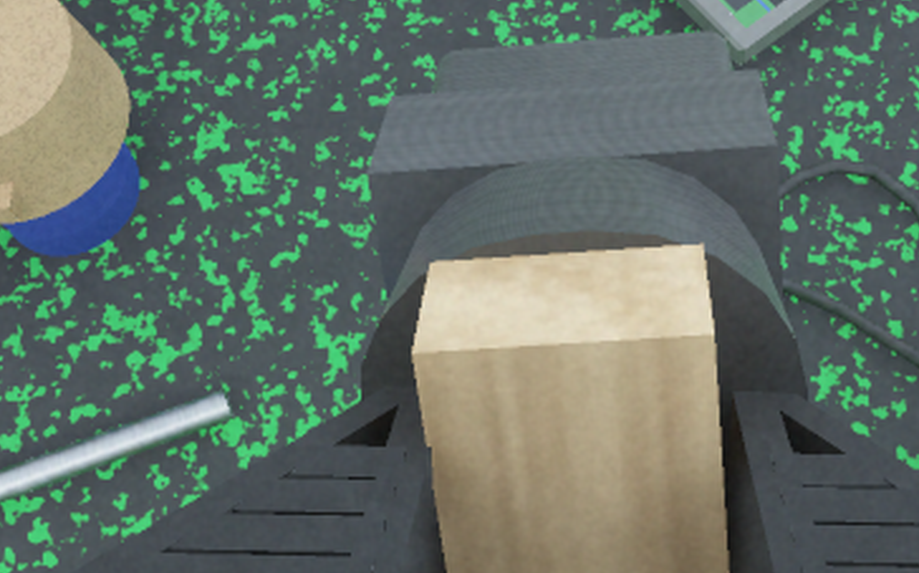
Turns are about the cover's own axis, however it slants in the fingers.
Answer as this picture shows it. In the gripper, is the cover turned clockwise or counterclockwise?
Counterclockwise

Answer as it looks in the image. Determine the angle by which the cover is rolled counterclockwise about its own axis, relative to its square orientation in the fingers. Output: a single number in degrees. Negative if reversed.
+5
